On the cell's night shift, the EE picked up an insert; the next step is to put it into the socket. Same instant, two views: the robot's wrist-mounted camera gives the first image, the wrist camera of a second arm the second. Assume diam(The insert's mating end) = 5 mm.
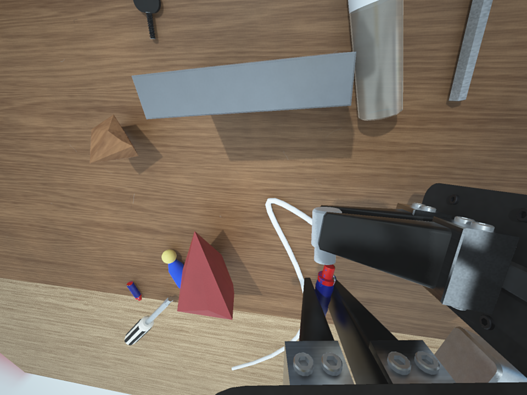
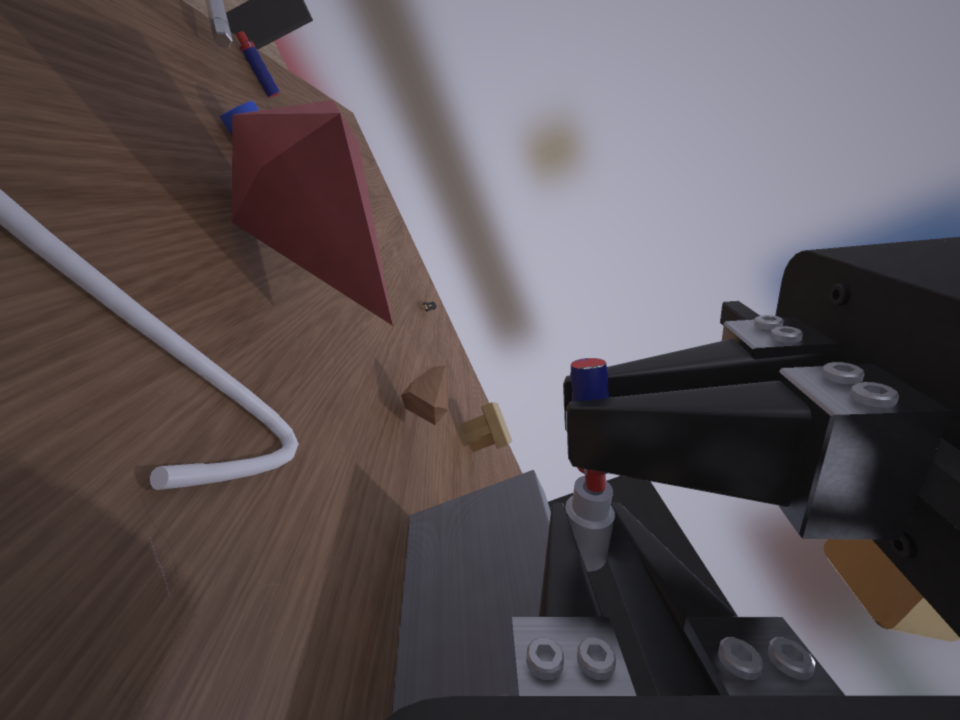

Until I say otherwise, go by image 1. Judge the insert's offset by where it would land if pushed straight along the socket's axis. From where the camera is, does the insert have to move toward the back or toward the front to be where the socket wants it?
front
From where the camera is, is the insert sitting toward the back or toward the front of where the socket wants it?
back
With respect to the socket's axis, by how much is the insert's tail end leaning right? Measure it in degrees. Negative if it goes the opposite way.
-10
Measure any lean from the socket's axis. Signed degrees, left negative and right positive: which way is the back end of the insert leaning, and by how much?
-10°
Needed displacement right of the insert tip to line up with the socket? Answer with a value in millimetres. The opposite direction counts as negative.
-2.4
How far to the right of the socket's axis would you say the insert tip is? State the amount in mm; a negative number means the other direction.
2.4
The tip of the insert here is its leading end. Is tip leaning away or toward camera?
toward
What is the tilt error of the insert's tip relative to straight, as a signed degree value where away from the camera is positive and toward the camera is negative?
-6°
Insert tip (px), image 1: [329, 265]
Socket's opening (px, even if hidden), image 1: [324, 260]
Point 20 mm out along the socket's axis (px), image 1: [322, 300]
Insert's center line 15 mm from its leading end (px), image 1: [322, 292]
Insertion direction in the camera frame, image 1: [0.00, -0.99, -0.15]
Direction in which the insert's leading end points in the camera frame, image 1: [0.14, -0.94, -0.30]
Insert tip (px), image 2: [595, 486]
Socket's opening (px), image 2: [593, 487]
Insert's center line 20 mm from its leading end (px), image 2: [591, 413]
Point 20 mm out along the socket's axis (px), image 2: [603, 422]
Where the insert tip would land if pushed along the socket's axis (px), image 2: [594, 494]
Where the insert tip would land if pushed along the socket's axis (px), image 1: [330, 260]
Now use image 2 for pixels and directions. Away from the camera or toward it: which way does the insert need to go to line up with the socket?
away
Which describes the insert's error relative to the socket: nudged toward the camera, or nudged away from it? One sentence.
It's nudged toward the camera.
